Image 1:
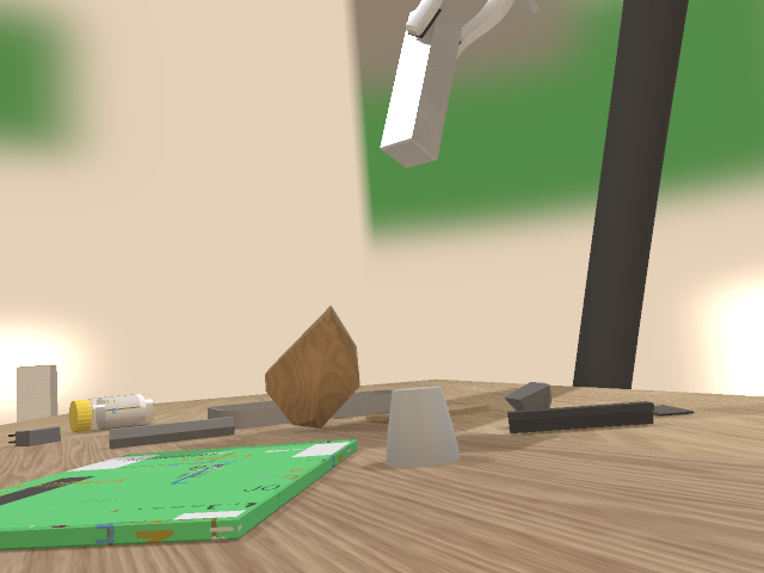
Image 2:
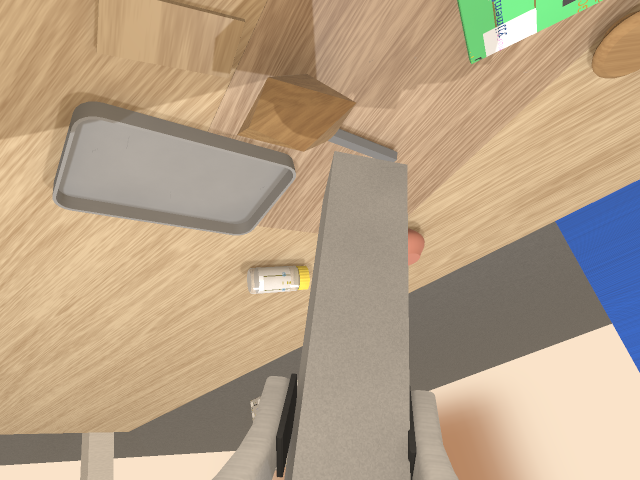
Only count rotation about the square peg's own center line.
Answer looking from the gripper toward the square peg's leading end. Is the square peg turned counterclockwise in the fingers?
no

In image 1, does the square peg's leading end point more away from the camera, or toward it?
toward
